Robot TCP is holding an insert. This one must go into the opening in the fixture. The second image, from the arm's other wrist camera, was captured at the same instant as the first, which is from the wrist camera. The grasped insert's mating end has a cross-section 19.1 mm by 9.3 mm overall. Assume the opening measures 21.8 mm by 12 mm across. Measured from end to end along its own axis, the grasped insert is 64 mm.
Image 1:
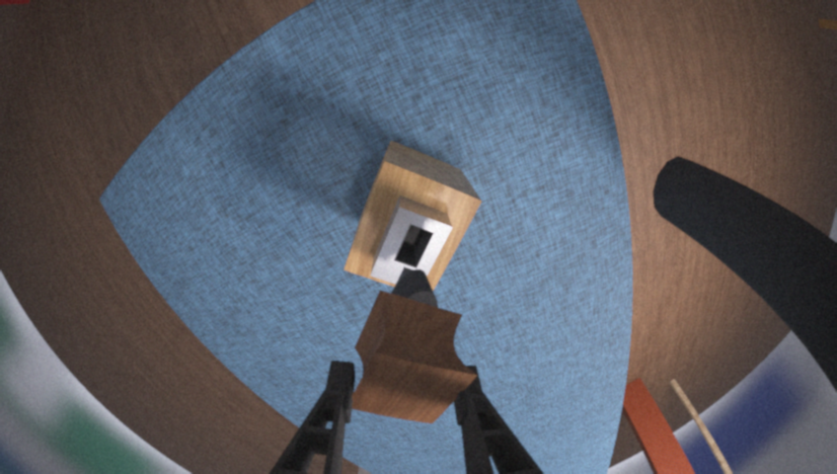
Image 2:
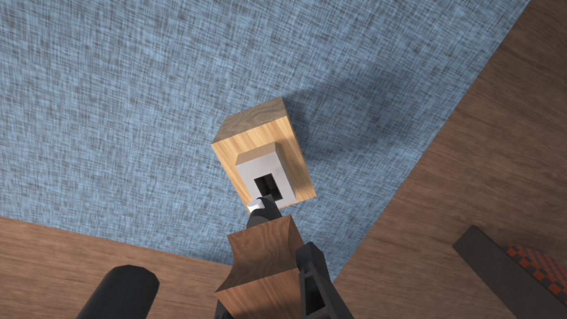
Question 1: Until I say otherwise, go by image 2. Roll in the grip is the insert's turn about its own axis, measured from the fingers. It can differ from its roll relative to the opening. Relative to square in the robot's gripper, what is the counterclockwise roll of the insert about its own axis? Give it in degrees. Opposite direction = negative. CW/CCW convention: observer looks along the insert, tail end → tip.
-18
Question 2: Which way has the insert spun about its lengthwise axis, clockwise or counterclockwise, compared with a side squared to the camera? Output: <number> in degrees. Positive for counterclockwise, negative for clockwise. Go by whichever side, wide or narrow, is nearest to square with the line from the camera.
21
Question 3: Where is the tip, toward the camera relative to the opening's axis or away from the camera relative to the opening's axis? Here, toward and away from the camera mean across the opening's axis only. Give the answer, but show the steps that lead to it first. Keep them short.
Image 2: tip at (270, 201), opening at (268, 189)
Image 1: tip at (404, 277), opening at (413, 246)
Let g be the gap along the axis, d the offset away from image 2's camera, and s the offset to the right in image 2
s ≈ 0.9 mm
In image 2 it looks 7.7 mm out along the axis: 0.55 g + 0.84 d = 7.7
In image 1 it looks 13.7 mm out along the axis: 0.48 g - 0.6 d - 0.63 s = 13.7
Solving: g = 22.6 mm, d = -5.7 mm
Answer: Toward
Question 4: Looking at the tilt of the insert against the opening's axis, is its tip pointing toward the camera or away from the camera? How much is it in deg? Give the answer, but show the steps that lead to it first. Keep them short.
If it were straight, the insert would be seen about 36° from end-on
It's seen about 36° from end-on
Its tail end leans 36 - 36 = 0°
Answer: 0°
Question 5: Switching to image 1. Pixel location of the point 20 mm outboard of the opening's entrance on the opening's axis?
(414, 267)
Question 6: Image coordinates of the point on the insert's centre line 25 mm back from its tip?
(405, 312)
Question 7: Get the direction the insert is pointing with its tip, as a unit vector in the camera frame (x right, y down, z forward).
[-0.06, -0.44, 0.90]
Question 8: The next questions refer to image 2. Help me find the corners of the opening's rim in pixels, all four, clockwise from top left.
(254, 179), (270, 173), (282, 198), (266, 203)
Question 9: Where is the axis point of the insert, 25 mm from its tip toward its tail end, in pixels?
(270, 231)
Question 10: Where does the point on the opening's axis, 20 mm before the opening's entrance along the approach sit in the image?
(269, 206)
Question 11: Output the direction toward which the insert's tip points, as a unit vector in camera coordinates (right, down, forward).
[-0.06, -0.44, 0.90]
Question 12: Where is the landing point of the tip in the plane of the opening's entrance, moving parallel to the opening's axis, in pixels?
(270, 182)
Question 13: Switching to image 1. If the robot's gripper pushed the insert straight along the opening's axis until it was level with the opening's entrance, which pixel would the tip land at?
(404, 252)
